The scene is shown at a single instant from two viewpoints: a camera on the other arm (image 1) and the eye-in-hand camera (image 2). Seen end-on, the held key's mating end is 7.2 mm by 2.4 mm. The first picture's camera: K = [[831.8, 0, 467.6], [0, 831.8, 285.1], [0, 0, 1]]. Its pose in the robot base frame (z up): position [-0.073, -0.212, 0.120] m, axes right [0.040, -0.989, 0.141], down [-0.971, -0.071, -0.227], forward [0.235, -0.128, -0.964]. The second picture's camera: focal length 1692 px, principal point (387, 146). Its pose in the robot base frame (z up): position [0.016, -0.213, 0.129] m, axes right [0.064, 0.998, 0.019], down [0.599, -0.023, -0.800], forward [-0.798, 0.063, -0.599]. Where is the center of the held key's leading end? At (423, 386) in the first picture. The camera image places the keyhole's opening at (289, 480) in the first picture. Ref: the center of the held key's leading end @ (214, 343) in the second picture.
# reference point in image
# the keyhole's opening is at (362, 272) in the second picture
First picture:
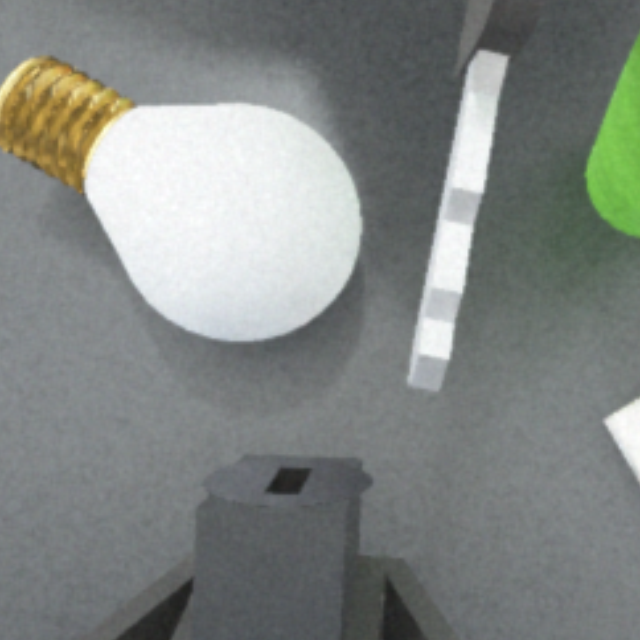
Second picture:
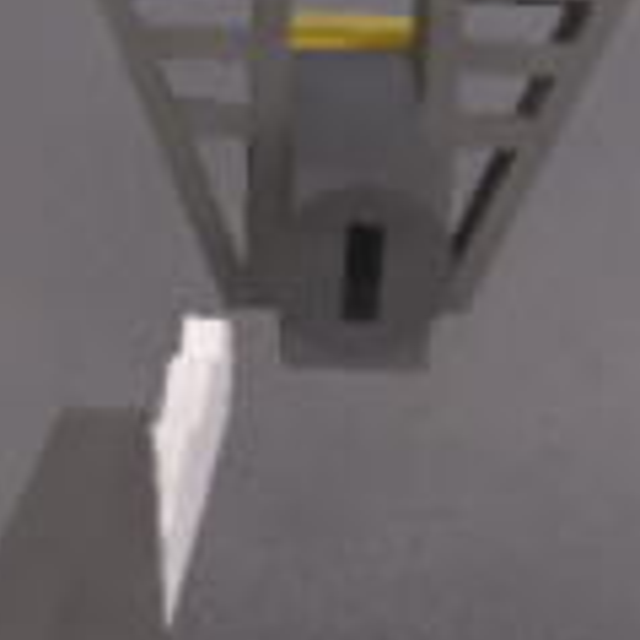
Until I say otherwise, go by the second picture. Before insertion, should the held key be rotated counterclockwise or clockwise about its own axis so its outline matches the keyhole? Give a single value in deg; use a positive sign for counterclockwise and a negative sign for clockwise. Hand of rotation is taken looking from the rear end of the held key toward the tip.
-5
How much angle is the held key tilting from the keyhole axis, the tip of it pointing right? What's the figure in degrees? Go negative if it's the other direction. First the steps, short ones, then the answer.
Tip at (214, 343)
20 mm back along its center line: (158, 517)
If it were straight, that would be at (213, 513)
The difference has a component of 55.8 px left
At about 18.45 px/mm, that's 55.8 / 18.45 = 3.0 mm
Its rear end leans asin(3.0 / 20) = 9° that way, so its tip points right
Answer: 9
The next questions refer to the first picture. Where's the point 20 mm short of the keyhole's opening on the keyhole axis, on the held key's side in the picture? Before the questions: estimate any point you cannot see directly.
(299, 228)
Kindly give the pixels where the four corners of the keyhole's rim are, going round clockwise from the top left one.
(280, 467), (313, 468), (299, 495), (262, 494)
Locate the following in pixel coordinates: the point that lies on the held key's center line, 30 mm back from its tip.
(495, 25)
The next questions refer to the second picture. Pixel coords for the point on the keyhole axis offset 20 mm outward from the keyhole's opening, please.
(389, 416)
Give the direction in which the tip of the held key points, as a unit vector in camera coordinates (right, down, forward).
[0.06, -0.36, 0.93]
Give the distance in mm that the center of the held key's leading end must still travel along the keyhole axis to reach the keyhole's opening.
7.6 mm
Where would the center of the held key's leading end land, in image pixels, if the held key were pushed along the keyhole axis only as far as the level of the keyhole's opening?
(214, 293)
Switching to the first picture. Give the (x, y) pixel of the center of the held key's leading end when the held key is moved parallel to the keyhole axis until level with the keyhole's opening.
(419, 478)
